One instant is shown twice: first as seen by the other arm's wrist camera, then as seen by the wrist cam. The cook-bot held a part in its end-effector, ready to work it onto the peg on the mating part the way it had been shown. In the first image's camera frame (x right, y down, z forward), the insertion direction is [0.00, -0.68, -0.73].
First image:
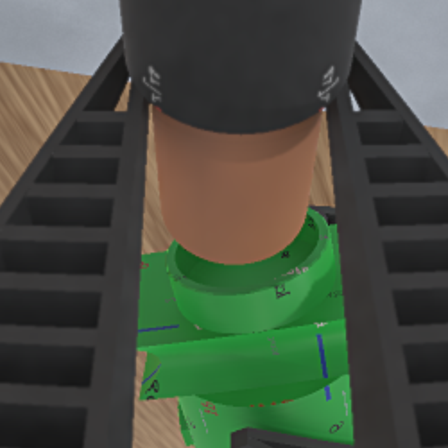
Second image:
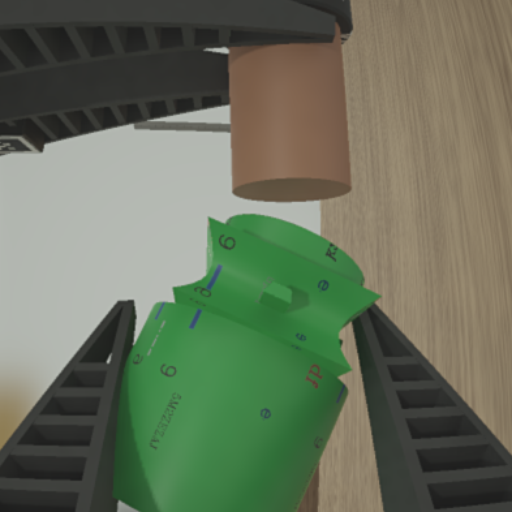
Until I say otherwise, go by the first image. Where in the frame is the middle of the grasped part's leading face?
[246, 243]
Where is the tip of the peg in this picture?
[233, 200]
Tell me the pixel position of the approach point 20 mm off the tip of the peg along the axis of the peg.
[231, 261]
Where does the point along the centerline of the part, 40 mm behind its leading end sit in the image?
[283, 403]
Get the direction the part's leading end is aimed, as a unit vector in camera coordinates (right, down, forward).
[-0.21, -0.92, -0.34]
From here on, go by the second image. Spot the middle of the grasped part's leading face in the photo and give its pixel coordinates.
[294, 254]
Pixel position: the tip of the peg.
[291, 191]
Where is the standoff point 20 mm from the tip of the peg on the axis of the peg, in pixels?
[294, 290]
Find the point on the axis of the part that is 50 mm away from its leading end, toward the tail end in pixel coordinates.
[183, 494]
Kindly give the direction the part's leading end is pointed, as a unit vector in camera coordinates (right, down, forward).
[0.42, -0.89, 0.19]
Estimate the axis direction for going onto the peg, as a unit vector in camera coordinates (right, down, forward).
[-0.02, -1.00, -0.01]
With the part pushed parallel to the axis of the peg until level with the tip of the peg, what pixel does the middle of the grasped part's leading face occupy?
[292, 188]
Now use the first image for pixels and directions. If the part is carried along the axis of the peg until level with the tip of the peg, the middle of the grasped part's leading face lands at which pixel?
[248, 201]
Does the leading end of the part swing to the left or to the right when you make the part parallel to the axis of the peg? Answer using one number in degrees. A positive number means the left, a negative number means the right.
-13.4
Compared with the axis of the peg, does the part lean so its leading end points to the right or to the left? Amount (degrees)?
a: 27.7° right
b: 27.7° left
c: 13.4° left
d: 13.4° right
c
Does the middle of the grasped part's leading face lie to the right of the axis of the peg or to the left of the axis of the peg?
Right
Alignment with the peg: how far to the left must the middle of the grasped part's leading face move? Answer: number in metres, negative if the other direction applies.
+0.0025
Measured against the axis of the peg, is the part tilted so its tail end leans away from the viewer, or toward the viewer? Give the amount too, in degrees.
Toward, 25.6°
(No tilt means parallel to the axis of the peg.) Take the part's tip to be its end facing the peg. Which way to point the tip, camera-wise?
Toward the camera.
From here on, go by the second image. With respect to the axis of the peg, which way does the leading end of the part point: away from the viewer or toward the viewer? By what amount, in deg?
Away, 16.2°
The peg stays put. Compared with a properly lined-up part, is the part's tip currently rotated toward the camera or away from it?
The tip is rotated 16.2° away from the camera.
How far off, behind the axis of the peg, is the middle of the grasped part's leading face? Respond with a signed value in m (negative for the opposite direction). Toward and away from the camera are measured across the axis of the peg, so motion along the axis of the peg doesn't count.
-0.0025
